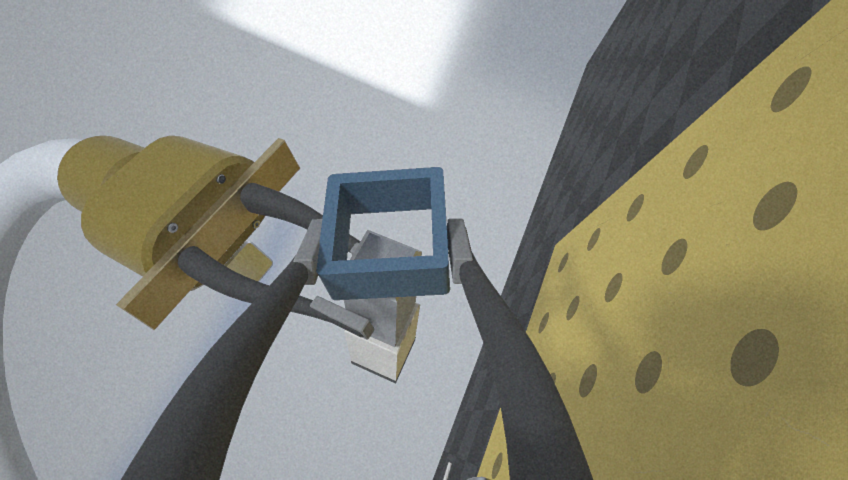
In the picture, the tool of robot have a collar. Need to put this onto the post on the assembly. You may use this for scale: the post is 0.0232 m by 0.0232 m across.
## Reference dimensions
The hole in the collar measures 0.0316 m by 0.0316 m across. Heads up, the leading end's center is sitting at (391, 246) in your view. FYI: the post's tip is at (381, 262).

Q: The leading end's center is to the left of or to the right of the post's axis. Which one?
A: right
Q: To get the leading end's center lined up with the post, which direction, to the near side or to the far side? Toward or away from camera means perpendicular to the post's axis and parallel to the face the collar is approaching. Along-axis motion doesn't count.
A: near side
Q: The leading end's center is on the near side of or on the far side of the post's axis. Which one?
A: far side
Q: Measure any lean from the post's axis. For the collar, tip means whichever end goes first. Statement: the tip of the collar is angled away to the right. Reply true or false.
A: true
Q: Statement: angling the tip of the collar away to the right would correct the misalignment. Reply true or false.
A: false
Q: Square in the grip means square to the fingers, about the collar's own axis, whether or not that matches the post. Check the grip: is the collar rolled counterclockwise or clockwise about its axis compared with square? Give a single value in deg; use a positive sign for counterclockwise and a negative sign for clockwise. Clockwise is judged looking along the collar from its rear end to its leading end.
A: 0.1
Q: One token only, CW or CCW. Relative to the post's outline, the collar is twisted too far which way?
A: CCW
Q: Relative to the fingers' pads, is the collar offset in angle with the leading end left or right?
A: right
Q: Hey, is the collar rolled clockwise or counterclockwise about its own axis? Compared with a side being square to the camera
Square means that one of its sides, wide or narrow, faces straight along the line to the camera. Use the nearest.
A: clockwise
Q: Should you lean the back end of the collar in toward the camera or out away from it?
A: toward
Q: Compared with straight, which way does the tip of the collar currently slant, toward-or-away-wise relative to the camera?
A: Toward the camera
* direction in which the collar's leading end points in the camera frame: [0.08, 0.55, 0.83]
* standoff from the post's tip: 6.4 mm
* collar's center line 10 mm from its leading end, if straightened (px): (391, 232)
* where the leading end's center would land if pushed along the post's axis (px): (391, 255)
